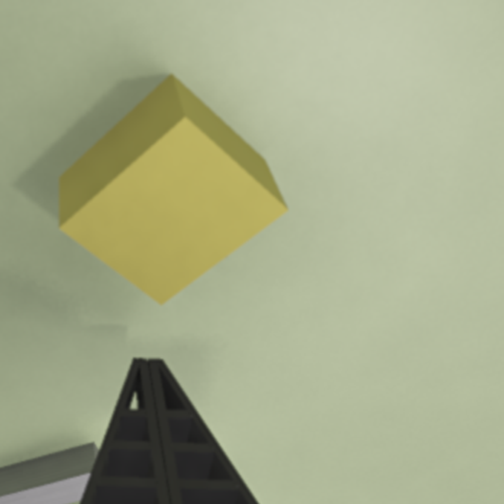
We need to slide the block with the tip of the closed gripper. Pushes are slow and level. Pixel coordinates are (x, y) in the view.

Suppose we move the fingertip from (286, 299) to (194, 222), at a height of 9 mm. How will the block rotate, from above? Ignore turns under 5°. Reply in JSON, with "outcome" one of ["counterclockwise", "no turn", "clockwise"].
{"outcome": "no turn"}
